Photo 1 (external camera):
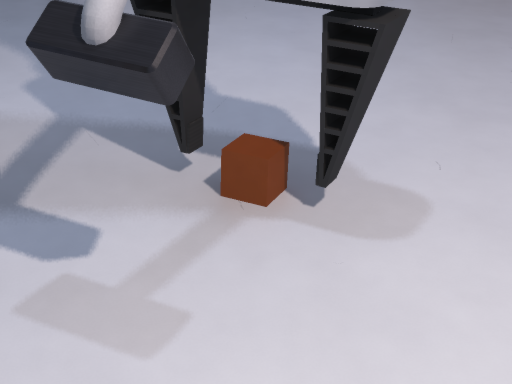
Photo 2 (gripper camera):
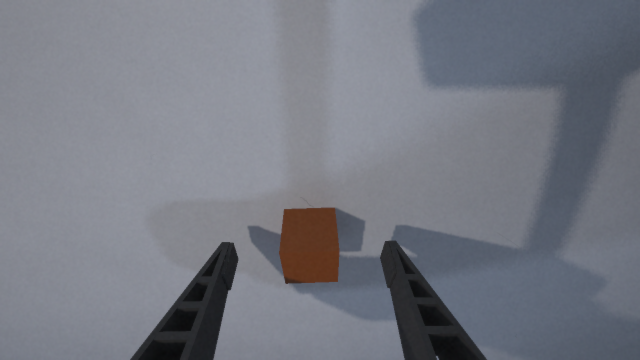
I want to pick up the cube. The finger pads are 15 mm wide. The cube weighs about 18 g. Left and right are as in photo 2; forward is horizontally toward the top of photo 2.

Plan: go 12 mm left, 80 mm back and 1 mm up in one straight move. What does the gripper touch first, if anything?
Nothing
